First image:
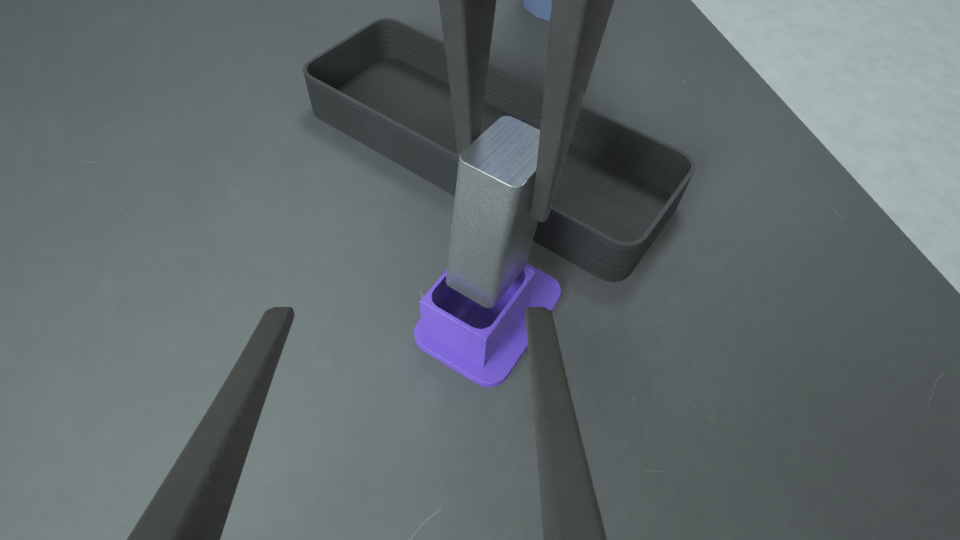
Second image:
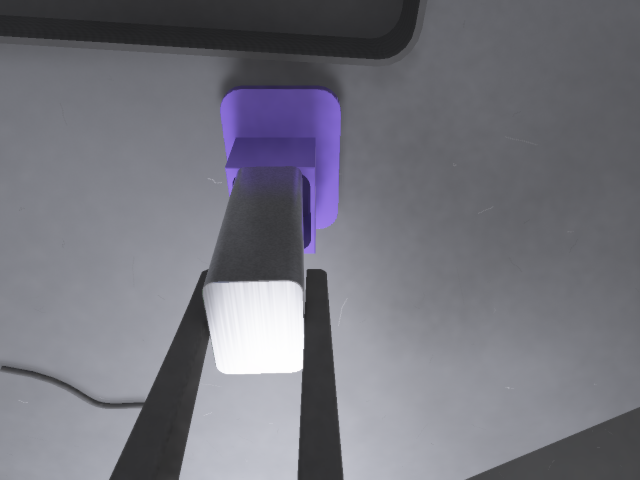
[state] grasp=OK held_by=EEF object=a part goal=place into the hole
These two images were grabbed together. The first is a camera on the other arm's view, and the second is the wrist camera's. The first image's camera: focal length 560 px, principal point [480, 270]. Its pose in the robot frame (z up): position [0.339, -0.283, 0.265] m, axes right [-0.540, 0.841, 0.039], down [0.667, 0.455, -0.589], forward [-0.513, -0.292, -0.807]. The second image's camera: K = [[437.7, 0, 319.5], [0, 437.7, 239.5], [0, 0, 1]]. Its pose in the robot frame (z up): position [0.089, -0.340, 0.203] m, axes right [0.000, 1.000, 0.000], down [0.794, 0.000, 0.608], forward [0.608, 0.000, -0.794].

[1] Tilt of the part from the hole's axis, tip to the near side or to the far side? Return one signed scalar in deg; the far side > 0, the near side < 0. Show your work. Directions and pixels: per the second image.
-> If it were straight, the part would be seen about 33° from end-on
It's seen about 28° from end-on
Its back end leans 33 - 28 = 5° to the near side, so its tip points to the far side
So: +5

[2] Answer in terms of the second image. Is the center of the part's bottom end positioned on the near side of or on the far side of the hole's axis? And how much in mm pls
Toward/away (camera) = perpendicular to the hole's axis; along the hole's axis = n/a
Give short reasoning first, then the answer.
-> The second image: tip at [271, 205], hole at [273, 213]
The first image: tip at [486, 272], hole at [479, 285]
Let g be the gap along the axis, d the offset away from the second image's camera, and s the offset to the right in the second image
s ≈ -1.5 mm
In the second image it looks -3.7 mm out along the axis: 0.57 g + 0.82 d + 0.01 s = -3.7
In the first image it looks 6.6 mm out along the axis: 0.57 g - 0.62 d - 0.54 s = 6.6
Solving: g = 3.0 mm, d = -6.6 mm
So: Near side, 6.6 mm

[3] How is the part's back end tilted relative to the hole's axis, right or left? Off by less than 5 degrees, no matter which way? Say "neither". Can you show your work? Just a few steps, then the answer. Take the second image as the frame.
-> Tip at [271, 205]
50 mm back along its center line: [263, 273]
If it were straight, that would be at [259, 282]
The difference has a component of 3.2 px right
At about 2.87 px/mm, that's 3.2 / 2.87 = 1.1 mm
Its back end leans asin(1.1 / 50) = 1° that way, so its tip points left
So: neither

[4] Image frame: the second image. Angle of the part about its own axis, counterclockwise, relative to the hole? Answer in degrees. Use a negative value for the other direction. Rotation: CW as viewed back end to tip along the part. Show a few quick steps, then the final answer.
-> Across its tip, its midline runs from [239, 205] to [302, 204]
Matched to the hole, that would run from [239, 205] to [302, 204]
So it's rolled about 0°
So: 0
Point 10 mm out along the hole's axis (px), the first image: [480, 273]
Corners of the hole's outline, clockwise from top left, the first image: [474, 242], [530, 272], [484, 334], [425, 299]
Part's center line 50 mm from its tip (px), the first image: [500, 200]
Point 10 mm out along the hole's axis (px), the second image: [271, 226]
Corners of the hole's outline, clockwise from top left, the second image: [230, 171], [310, 171], [311, 250], [241, 250]
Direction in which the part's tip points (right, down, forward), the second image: [-0.04, -0.54, 0.84]
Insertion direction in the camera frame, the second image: [0.00, -0.61, 0.79]
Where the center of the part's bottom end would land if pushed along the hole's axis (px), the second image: [272, 201]
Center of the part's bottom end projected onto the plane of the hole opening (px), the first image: [486, 276]
